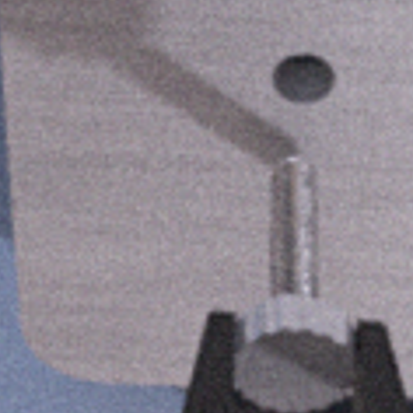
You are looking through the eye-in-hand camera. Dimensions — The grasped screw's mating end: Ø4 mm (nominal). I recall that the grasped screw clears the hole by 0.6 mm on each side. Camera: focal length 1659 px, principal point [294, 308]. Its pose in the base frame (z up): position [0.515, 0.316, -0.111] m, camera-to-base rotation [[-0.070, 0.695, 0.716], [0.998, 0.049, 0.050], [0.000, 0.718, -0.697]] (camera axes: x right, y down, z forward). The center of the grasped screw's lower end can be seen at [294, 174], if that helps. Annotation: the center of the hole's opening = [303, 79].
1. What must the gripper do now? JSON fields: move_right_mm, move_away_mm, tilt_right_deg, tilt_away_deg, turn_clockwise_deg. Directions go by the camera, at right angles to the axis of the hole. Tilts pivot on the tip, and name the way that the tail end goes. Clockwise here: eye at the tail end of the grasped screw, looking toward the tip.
{"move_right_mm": 0.8, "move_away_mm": -8.8, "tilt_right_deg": 0, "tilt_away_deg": 0, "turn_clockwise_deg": 0}

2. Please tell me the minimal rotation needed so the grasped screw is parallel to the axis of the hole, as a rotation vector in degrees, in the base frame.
[0, 0, 0]

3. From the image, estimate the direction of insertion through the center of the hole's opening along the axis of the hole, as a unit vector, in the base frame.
[0.00, 0.00, -1.00]

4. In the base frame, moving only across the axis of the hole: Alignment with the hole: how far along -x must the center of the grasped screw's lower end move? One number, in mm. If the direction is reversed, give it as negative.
8.9

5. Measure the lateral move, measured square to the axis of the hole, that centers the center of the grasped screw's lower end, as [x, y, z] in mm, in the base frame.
[-8.9, 0.1, 0.0]

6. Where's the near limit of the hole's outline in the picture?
[303, 53]

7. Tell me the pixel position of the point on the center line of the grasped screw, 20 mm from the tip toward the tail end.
[293, 349]

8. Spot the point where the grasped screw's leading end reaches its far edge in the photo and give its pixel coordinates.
[294, 192]

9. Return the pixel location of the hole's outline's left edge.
[271, 79]

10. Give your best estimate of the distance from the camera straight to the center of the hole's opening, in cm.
13.6 cm

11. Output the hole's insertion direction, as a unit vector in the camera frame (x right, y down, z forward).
[0.00, -0.72, 0.70]

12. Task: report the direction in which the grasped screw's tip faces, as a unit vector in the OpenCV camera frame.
[0.00, -0.72, 0.70]

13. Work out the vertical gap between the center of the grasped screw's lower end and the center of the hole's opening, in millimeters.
1.7 mm

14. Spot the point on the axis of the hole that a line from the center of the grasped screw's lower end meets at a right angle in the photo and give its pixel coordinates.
[303, 92]

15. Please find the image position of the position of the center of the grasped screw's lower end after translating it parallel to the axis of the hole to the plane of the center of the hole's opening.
[294, 161]
